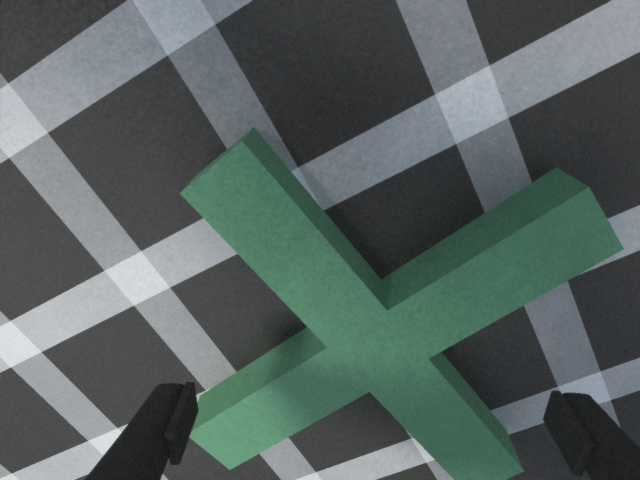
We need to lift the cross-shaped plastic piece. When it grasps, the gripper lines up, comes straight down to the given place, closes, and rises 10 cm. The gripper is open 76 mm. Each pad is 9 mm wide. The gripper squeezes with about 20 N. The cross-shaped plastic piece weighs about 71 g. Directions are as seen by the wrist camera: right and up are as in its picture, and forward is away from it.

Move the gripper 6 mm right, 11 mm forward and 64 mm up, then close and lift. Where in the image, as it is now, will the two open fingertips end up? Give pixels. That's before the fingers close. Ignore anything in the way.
[233, 118] and [547, 122]

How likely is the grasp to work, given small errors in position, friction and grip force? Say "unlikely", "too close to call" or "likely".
unlikely
